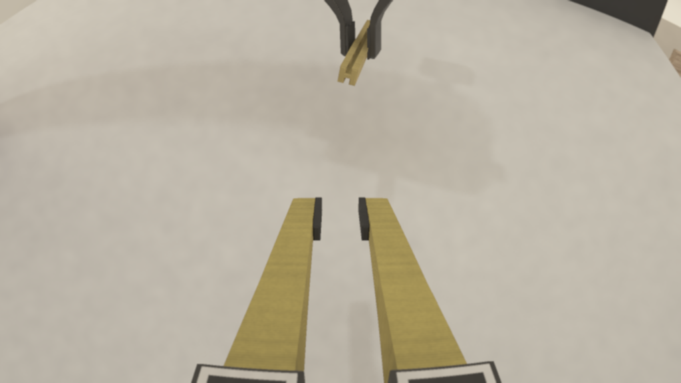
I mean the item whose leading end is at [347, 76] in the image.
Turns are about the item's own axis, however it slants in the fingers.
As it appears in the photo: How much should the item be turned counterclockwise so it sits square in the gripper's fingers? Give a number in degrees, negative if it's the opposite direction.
12

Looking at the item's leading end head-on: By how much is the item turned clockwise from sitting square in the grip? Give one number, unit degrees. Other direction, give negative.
12

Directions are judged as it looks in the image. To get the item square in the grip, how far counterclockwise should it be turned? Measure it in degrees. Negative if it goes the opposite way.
12

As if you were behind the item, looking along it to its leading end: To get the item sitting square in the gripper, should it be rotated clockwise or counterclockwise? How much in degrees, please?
clockwise, 12°
